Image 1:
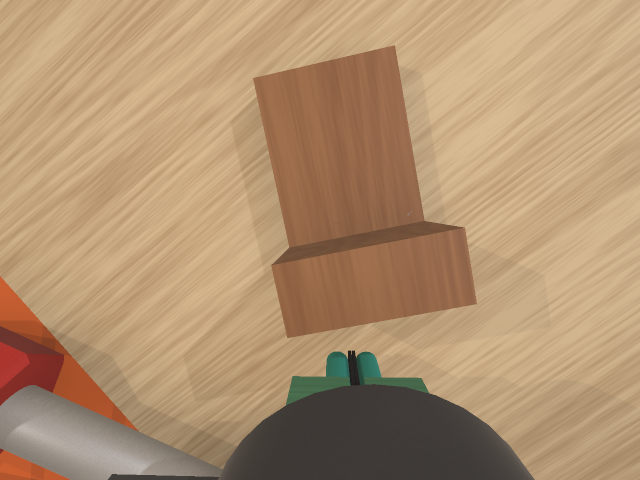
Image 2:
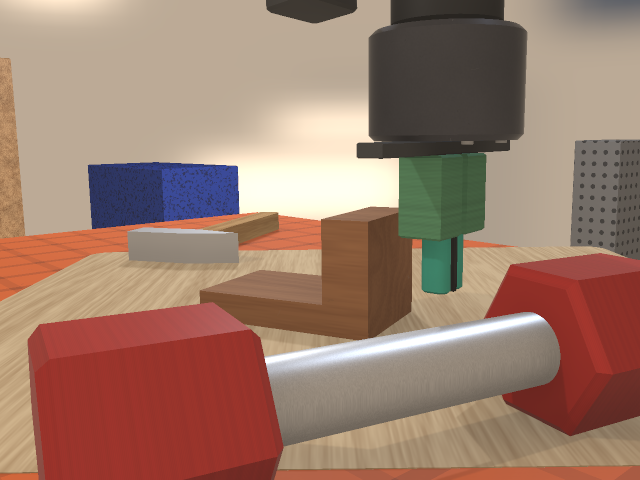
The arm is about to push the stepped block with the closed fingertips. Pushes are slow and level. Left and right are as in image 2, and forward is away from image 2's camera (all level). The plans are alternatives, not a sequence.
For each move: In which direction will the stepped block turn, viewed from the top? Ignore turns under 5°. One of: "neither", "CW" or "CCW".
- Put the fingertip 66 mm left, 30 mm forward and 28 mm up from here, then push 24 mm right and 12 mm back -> CCW
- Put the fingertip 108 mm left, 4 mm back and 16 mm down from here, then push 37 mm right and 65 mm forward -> CW
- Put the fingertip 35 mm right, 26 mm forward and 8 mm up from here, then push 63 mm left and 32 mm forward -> CCW
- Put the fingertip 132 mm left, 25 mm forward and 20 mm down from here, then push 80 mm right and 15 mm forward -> CW
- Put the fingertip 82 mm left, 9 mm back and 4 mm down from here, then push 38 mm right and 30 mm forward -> CCW
